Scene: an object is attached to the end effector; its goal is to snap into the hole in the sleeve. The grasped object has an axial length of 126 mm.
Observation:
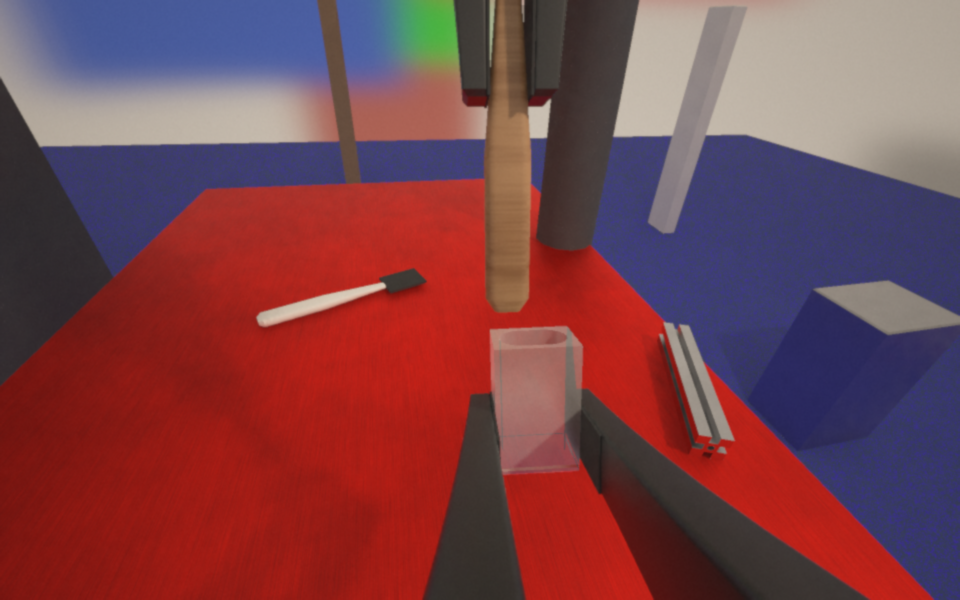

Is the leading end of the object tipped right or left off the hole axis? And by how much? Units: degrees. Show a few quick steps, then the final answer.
Leading end at x=506, y=310
50 mm back along its center line: x=507, y=130
If it were straight, that would be at x=503, y=131
The difference has a component of 4.0 px right
At about 3.75 px/mm, that's 4.0 / 3.75 = 1.1 mm
Its back end leans asin(1.1 / 50) = 1° that way, so its leading end points left
=> 1° left
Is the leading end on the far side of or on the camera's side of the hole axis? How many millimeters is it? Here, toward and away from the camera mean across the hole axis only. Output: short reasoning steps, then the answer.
Leading end at x=506, y=310, hole at x=533, y=337
Gap along the axis ≈ 6.2 mm
Pushed straight in, it lands at x=507, y=330
Its miss has a component of 7.0 px away from the camera
Scale that way ≈ 1.14 px/mm
Offset = 7.0 / 1.14 = 6.1 mm
=> 6.1 mm to the far side
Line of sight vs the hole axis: 70°
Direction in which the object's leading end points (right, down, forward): [0.01, 0.97, 0.24]
